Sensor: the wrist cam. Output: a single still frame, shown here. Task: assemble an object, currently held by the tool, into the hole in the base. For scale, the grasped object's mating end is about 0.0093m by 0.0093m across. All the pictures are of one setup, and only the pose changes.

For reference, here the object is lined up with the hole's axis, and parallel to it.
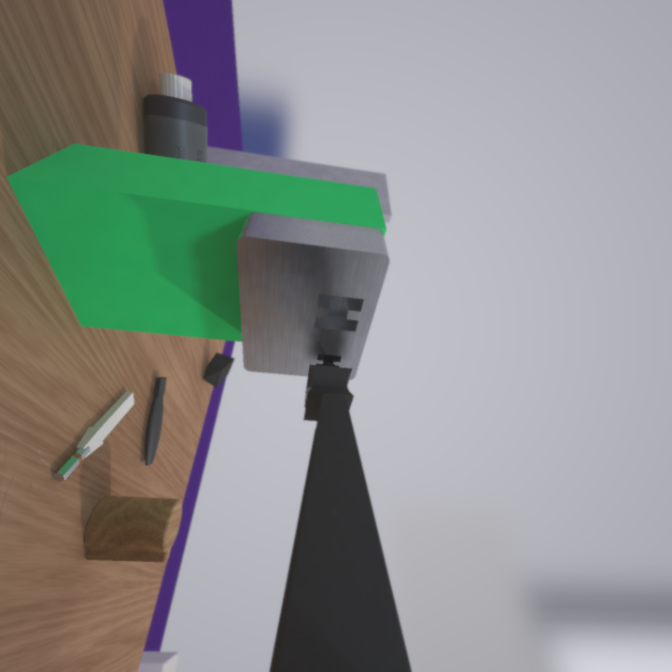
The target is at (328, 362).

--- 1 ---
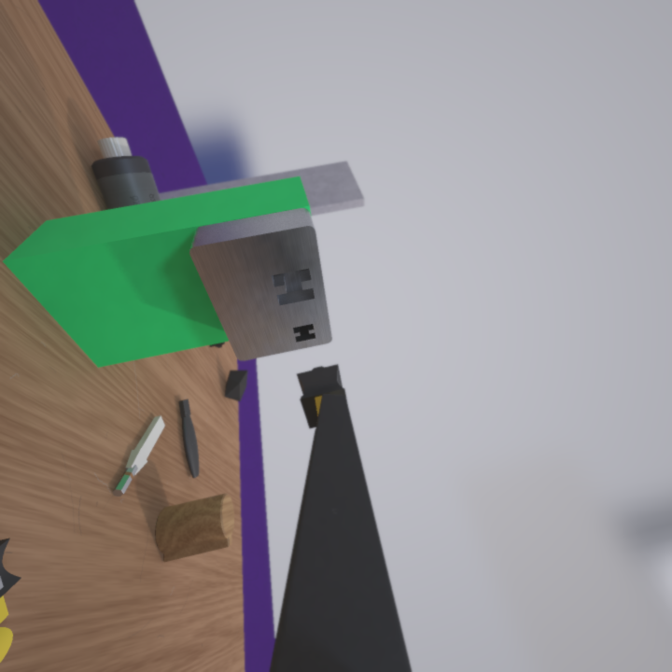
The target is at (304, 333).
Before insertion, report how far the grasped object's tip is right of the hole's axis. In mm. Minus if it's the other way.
3.4

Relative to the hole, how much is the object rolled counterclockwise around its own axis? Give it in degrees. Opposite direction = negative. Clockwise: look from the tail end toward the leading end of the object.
2

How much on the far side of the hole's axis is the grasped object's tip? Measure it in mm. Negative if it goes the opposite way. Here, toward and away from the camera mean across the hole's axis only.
-3.5

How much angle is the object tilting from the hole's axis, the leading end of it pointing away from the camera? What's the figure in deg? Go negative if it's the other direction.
3

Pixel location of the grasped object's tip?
(318, 369)

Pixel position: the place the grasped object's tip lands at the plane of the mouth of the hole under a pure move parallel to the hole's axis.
(310, 327)

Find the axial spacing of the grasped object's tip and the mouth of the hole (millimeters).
29.3 mm

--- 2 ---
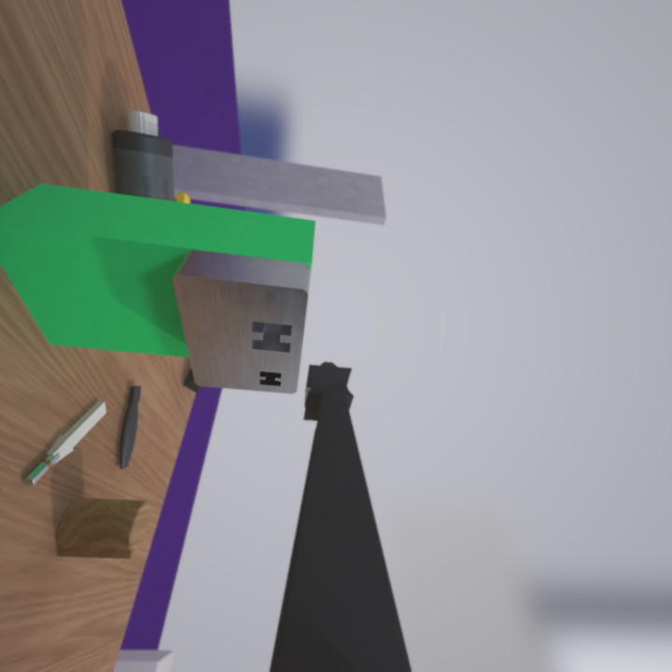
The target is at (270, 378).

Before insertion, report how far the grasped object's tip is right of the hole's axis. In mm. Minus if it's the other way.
26.3

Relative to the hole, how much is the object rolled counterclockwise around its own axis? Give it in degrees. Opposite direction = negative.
0

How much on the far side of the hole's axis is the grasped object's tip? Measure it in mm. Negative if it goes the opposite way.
-23.0

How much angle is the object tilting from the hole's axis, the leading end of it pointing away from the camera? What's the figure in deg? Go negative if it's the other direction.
-1

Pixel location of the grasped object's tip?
(327, 364)

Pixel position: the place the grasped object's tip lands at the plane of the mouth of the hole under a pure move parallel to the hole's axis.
(327, 352)

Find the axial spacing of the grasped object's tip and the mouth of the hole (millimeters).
7.2 mm
